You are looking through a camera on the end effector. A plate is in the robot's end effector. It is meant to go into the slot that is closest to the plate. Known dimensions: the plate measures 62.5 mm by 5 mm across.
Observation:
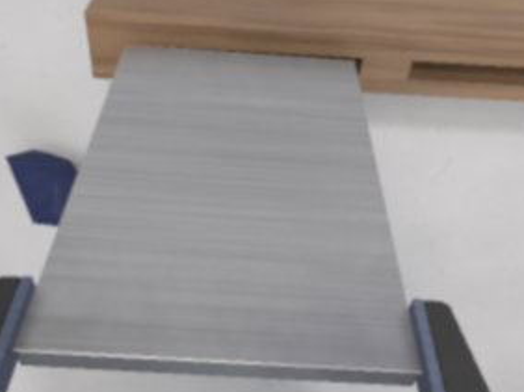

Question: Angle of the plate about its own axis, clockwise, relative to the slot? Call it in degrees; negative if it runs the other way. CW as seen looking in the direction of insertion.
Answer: 0
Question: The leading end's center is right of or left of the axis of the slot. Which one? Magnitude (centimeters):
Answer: 0.3 cm left
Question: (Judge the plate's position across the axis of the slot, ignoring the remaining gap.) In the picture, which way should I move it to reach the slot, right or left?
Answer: right
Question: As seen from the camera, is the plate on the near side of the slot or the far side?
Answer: near
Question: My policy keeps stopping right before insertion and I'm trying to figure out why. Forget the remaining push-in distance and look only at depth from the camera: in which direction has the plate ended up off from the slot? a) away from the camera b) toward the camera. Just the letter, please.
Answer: b
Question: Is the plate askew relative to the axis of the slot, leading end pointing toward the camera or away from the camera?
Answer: Toward
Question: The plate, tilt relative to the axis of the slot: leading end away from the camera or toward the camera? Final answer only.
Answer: Toward
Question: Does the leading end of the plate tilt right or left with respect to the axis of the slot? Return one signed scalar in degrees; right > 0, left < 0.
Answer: +1
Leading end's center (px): [240, 60]
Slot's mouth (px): [251, 61]
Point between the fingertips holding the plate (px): [224, 296]
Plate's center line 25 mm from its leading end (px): [236, 115]
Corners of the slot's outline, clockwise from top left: [138, 45], [363, 57], [359, 77], [139, 64]
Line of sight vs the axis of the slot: 28°
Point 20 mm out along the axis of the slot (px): [251, 98]
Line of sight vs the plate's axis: 32°
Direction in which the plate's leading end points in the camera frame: [0.02, -0.68, 0.73]
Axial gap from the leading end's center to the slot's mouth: 0.4 cm
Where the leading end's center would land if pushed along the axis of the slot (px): [240, 52]
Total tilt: 4°
